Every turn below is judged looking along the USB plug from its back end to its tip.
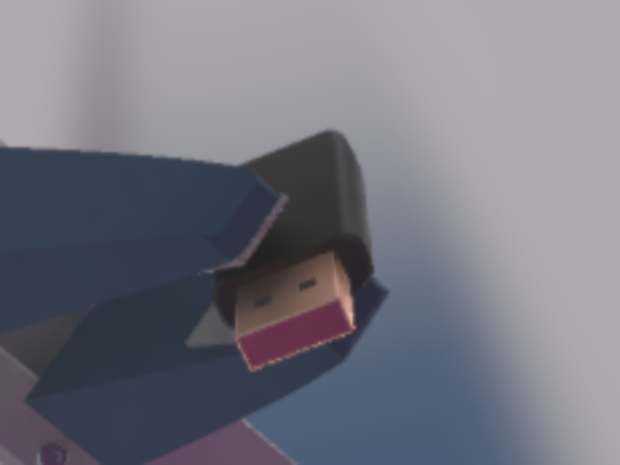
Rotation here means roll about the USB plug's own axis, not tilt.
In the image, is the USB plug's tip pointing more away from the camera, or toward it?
Toward
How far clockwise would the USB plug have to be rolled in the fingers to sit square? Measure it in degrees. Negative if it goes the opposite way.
+23
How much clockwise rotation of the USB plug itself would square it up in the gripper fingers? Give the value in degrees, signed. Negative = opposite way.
+23
